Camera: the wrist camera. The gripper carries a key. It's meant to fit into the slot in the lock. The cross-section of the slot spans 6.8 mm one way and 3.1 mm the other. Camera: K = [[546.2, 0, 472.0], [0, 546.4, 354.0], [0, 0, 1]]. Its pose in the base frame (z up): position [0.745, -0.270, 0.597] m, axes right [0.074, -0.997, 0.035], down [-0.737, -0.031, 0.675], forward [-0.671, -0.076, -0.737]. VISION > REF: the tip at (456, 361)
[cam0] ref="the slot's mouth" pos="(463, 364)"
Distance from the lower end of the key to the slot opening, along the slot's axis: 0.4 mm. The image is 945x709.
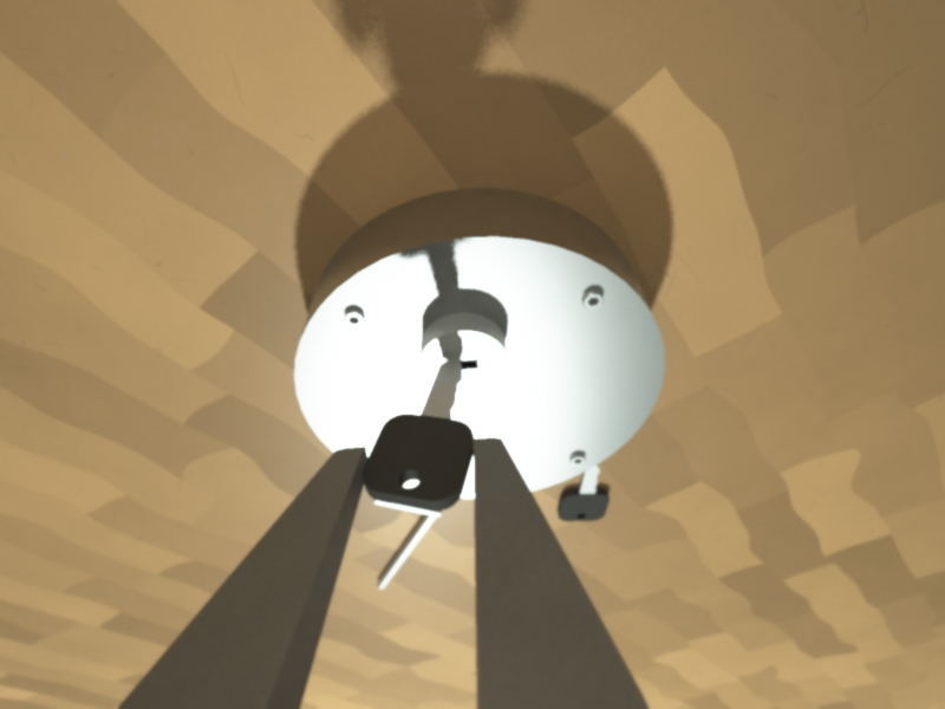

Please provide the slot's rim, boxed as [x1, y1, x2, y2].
[449, 359, 478, 370]
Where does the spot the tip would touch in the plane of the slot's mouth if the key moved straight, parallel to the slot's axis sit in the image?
(456, 360)
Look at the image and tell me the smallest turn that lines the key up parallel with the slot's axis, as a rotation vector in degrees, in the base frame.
[15, 2, 0]
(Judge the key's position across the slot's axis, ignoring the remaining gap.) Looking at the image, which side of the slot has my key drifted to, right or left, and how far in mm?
Left, 1.8 mm
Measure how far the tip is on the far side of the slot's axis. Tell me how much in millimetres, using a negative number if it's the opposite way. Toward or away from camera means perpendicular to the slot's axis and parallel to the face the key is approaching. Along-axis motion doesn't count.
-1.6
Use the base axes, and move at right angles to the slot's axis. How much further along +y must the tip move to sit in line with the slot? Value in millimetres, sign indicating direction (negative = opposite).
-1.9
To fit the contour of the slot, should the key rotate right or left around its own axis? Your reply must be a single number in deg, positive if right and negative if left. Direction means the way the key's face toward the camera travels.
0
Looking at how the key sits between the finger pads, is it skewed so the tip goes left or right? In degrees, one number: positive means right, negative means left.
+15
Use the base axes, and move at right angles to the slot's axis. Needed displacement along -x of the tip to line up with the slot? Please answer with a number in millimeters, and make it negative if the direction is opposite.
+1.5
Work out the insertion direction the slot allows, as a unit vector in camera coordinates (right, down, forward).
[-0.04, -0.67, 0.74]
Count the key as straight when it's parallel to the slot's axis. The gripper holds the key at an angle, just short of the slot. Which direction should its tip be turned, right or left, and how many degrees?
Left, 15 degrees
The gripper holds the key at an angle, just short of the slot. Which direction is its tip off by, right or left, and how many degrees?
Right, 15 degrees
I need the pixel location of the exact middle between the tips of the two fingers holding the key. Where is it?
(420, 451)
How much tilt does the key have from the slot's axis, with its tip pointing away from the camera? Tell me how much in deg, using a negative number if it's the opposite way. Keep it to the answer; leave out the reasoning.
-1
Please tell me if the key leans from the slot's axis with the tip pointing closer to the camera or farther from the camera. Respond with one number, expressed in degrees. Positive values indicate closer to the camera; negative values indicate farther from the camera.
+1
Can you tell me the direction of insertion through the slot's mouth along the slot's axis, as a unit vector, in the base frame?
[0.00, 0.00, -1.00]
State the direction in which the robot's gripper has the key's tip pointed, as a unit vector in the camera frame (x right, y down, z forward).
[0.23, -0.67, 0.71]
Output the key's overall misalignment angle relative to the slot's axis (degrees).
15°
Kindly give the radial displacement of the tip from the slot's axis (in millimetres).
2.4 mm
